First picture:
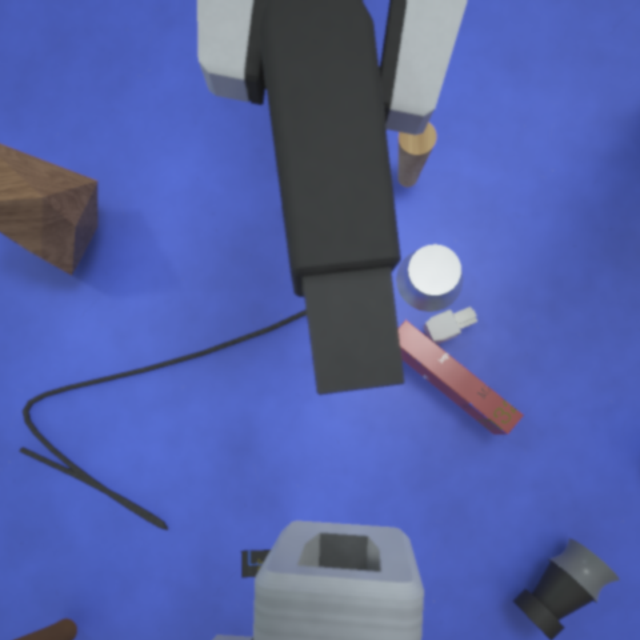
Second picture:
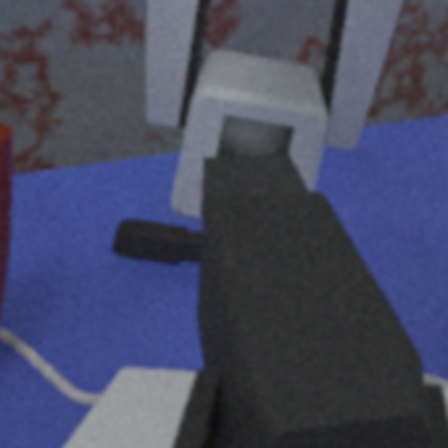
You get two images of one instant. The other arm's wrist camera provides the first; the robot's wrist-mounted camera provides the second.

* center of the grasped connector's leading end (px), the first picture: (356, 389)
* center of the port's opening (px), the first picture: (341, 549)
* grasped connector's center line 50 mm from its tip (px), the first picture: (316, 72)
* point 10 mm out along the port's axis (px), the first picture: (343, 493)
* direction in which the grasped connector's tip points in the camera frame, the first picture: [0.13, 0.99, 0.05]
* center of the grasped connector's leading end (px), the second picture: (244, 200)
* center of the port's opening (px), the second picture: (252, 157)
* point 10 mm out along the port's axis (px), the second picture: (251, 177)
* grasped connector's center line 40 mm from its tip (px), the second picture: (301, 370)
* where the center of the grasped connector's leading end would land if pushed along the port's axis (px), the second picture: (247, 137)
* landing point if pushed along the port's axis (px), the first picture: (349, 559)
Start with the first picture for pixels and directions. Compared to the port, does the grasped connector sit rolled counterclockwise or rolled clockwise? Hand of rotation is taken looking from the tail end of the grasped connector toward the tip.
counterclockwise
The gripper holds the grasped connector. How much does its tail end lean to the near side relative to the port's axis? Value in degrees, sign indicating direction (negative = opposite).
1
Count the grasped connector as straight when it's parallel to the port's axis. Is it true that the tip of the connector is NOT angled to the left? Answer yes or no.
yes
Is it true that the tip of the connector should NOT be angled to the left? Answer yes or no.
no
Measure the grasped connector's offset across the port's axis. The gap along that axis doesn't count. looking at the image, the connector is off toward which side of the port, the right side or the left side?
the right side
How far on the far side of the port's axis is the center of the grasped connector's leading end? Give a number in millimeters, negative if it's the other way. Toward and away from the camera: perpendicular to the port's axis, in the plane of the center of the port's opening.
-3.5
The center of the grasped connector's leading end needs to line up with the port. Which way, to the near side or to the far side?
far side
